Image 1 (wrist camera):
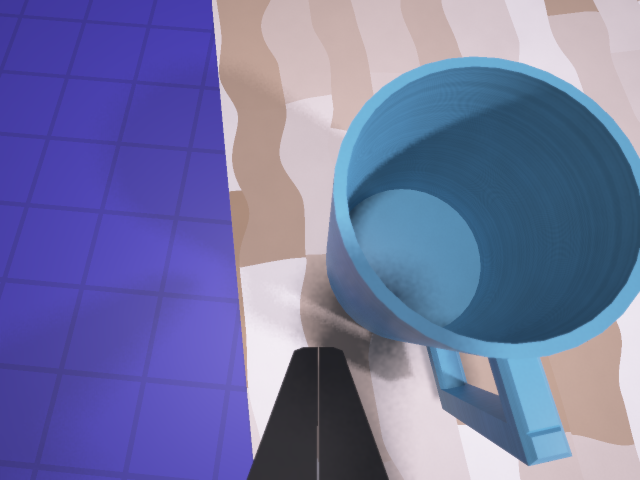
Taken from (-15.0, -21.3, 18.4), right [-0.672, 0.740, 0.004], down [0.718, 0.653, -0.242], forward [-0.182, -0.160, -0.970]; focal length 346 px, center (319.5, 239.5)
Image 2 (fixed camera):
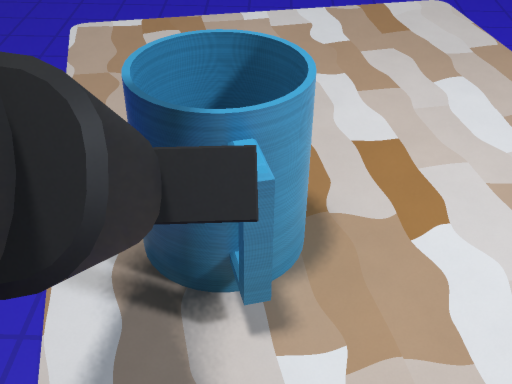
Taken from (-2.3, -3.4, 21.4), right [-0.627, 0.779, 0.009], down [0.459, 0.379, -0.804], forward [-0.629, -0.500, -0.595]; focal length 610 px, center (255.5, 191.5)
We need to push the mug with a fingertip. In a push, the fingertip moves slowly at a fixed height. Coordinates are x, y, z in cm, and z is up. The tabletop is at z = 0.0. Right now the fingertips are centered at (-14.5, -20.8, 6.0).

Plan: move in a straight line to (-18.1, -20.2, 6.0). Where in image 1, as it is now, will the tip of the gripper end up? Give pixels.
(398, 281)

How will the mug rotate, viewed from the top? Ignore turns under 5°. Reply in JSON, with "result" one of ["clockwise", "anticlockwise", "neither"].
{"result": "neither"}
